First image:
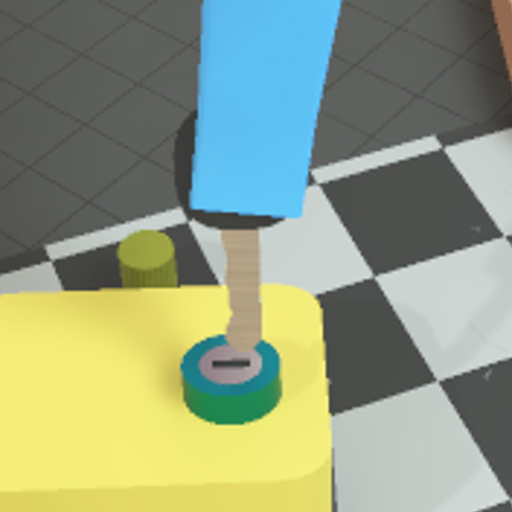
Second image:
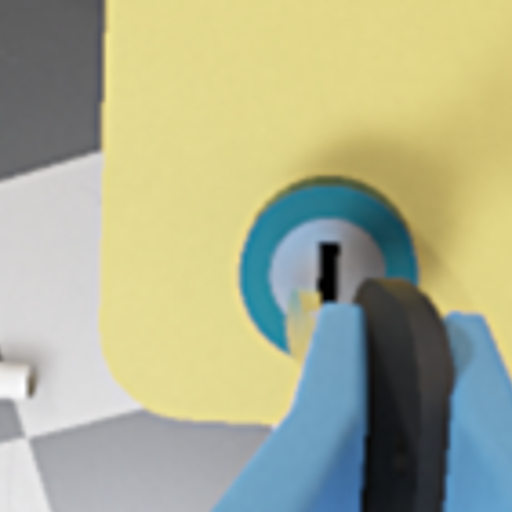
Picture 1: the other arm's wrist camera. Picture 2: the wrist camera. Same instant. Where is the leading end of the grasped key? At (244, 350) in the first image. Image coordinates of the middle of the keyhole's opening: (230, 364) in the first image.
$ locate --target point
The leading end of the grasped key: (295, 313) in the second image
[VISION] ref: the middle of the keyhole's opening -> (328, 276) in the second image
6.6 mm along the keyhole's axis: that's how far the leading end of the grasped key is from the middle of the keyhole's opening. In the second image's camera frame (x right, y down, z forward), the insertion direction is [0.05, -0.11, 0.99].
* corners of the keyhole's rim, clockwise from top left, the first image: (211, 360), (249, 359), (249, 367), (211, 368)
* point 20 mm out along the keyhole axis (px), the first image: (226, 289)
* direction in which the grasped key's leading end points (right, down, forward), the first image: [0.01, 0.91, 0.43]
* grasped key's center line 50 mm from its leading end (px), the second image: (425, 461)
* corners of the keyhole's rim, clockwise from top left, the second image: (318, 241), (341, 242), (338, 310), (315, 309)
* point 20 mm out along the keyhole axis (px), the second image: (325, 315)
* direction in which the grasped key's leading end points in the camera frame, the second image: [-0.21, -0.13, 0.97]
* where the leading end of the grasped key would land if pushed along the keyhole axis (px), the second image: (297, 300)
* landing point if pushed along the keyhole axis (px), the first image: (245, 373)

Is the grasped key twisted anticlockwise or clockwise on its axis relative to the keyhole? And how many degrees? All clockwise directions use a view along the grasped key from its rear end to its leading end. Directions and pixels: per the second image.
clockwise, 1 deg

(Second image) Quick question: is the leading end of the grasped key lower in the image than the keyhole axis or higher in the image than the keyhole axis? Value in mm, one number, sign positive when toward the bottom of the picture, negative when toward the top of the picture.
3.0

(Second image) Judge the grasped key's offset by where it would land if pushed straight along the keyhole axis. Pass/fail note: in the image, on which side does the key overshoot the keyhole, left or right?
Left

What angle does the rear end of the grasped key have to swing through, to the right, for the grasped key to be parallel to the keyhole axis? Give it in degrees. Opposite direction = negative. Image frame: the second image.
-15

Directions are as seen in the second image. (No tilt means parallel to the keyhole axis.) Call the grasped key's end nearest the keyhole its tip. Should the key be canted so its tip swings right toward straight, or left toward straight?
Right

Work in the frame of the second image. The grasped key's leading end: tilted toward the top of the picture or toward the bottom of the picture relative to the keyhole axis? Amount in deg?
up, 1 deg

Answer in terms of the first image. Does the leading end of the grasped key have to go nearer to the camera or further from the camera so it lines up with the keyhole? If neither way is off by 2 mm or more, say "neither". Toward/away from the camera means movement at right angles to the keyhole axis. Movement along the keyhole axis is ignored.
further

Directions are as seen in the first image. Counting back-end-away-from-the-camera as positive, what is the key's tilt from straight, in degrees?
15 degrees

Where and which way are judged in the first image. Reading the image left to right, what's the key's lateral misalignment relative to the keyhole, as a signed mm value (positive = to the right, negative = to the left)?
+3.0 mm

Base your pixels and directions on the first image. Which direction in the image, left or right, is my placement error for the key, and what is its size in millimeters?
Right, 3.0 mm
